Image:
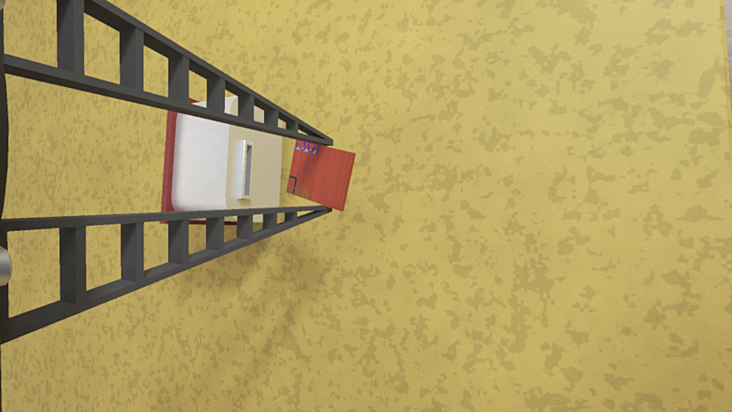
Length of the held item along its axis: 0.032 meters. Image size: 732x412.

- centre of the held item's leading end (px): (292, 166)
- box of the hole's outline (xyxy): [244, 144, 252, 195]
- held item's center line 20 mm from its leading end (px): (325, 175)
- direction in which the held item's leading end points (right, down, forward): [-0.81, -0.26, 0.52]
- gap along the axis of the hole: 30.2 mm
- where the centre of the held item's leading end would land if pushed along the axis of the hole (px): (241, 168)
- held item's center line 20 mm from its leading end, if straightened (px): (330, 164)
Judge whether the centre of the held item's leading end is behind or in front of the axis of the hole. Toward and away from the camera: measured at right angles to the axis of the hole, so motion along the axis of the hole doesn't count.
in front
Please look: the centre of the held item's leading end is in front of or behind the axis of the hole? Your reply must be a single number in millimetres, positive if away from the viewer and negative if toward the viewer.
-4.2
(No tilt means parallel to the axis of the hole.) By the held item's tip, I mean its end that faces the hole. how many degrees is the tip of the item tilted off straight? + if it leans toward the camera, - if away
-9°
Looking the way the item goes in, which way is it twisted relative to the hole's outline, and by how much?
Counterclockwise, 5°
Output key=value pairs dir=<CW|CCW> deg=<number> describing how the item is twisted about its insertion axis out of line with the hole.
dir=CCW deg=5
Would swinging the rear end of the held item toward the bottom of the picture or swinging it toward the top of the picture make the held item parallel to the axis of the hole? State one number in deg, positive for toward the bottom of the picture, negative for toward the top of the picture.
-14
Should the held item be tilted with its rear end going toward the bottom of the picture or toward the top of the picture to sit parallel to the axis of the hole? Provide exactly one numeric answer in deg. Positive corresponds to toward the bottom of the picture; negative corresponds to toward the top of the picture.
-14
